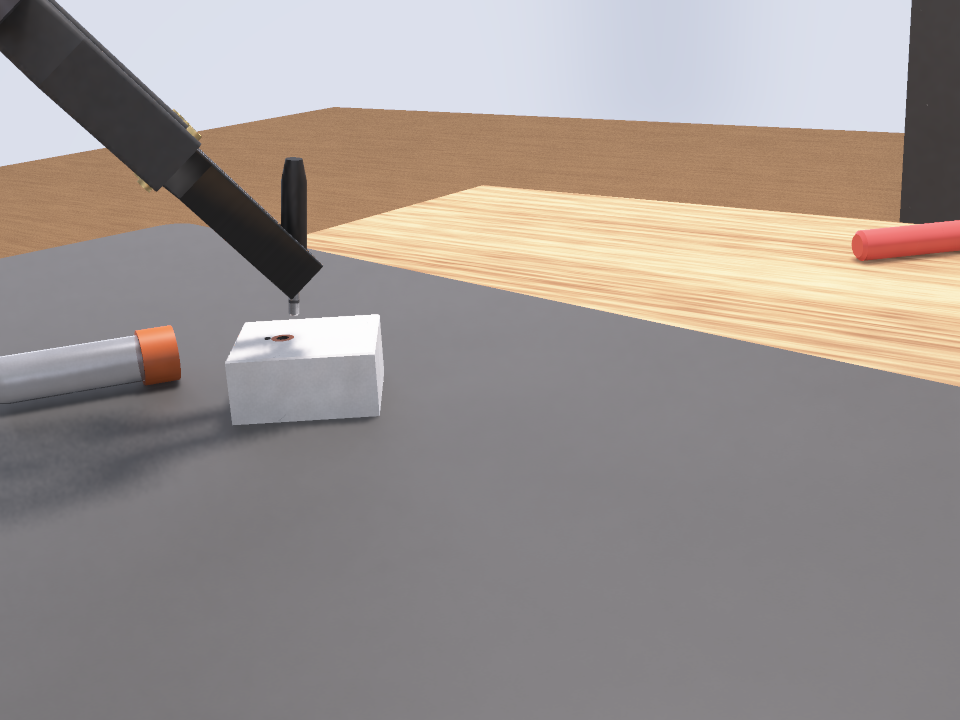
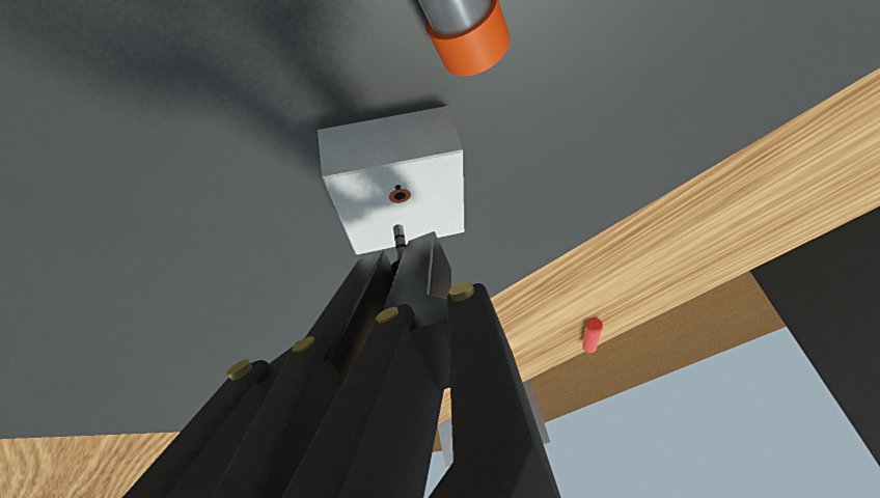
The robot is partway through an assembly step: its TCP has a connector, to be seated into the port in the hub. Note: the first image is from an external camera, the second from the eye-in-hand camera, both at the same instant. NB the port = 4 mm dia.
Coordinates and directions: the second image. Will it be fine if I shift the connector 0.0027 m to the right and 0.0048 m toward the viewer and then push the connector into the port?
No. Tilt the connector's back end 6 degrees toward the viewer, pivoting on its leading end. Then make that move, and slide it straight in.
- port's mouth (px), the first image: [282, 338]
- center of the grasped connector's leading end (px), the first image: [294, 314]
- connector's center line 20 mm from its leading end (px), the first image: [294, 253]
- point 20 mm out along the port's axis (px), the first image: [276, 277]
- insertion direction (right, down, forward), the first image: [0.05, 0.95, 0.31]
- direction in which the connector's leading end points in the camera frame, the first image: [-0.05, 0.94, 0.34]
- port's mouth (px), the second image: [399, 196]
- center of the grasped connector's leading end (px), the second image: [397, 225]
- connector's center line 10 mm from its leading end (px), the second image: [402, 252]
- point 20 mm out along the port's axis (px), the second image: [410, 246]
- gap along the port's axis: 0.0083 m
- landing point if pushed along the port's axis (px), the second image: [393, 206]
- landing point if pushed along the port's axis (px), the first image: [296, 339]
